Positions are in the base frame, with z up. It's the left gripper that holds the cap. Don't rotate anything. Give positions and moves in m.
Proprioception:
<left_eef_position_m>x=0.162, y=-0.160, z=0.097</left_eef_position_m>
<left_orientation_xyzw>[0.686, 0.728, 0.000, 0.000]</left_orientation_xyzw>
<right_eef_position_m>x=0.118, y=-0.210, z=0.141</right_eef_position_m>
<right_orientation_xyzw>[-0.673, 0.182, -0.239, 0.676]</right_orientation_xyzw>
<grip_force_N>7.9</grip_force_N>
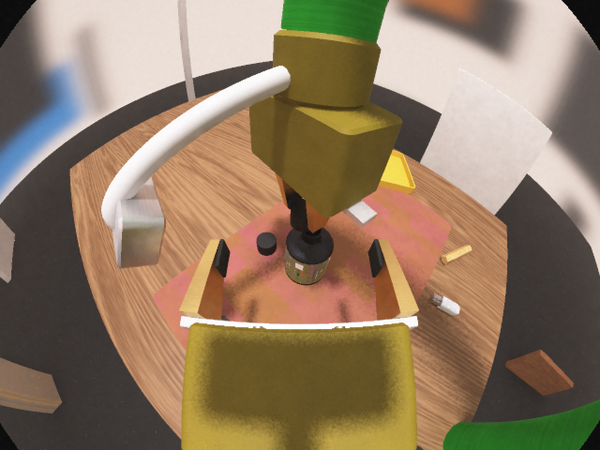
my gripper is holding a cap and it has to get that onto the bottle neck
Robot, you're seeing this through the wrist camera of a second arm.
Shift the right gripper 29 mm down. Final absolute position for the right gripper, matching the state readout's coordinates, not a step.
x=0.118, y=-0.210, z=0.112
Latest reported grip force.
7.9 N
